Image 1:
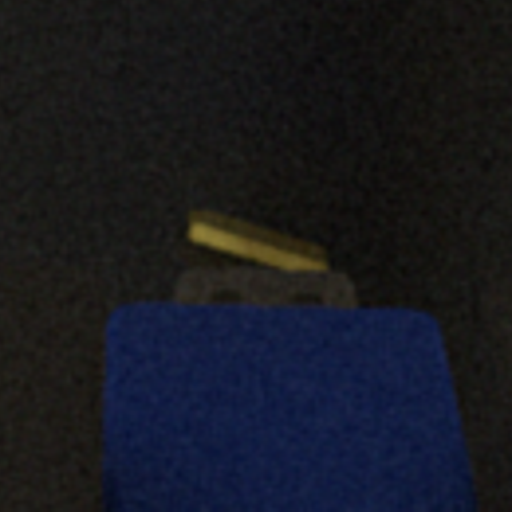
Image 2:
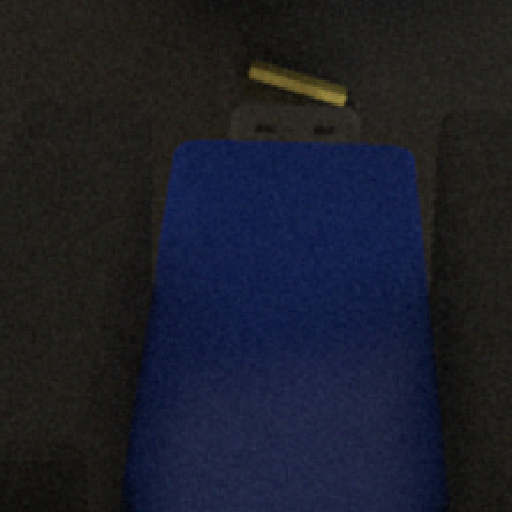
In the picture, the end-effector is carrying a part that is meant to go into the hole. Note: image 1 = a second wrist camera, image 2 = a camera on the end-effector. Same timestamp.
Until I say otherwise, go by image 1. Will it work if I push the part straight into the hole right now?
No. Turn the part 17° clockwise, as seen from its back end. Then push it straight in.
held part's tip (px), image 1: [264, 293]
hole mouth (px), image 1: [260, 258]
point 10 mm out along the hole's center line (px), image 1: [275, 353]
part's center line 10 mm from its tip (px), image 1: [275, 397]
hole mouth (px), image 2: [296, 92]
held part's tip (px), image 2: [295, 120]
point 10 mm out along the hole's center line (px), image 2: [290, 177]
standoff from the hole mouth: 3.6 mm
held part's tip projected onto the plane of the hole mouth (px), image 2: [297, 91]
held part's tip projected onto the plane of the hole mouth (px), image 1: [259, 260]
